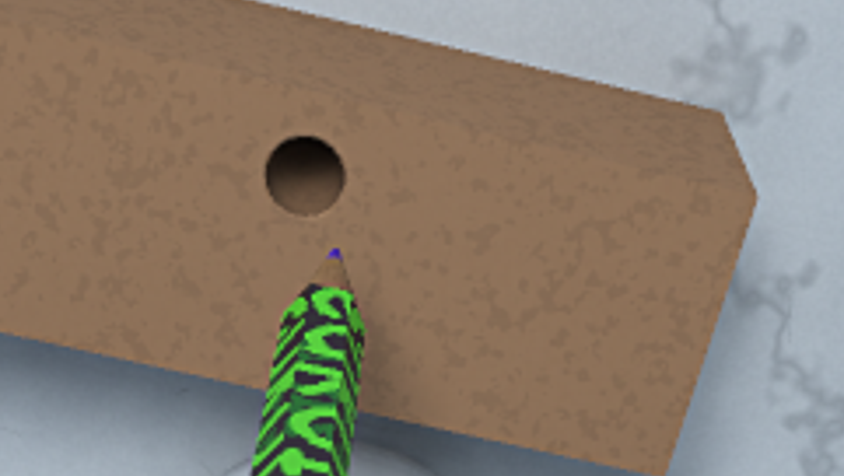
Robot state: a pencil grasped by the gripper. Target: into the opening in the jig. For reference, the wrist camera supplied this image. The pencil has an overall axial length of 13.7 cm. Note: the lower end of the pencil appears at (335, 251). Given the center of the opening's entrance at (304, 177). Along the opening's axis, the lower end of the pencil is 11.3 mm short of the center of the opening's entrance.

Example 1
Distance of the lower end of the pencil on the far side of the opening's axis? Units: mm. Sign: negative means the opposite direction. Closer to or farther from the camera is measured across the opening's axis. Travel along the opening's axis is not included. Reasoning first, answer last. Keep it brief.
Leading end at (335, 251), opening at (304, 177)
Gap along the axis ≈ 11.3 mm
Pushed straight in, it lands at (340, 222)
Its miss has a component of 37.4 px further from the camera
Scale that way ≈ 7.64 px/mm
Offset = 37.4 / 7.64 = 4.9 mm
So: 4.9

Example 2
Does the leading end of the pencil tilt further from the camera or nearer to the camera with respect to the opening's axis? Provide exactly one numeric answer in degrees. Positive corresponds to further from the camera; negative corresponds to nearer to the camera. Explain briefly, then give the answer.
If it were straight, the pencil would be seen about 19° from end-on
It's seen about 22° from end-on
Its tail end leans 22 - 19 = 3° further from the camera, so its leading end points nearer to the camera
So: -3

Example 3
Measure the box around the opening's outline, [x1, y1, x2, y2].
[265, 137, 344, 216]

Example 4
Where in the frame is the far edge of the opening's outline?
(298, 216)

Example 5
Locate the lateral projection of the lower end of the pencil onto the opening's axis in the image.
(299, 204)
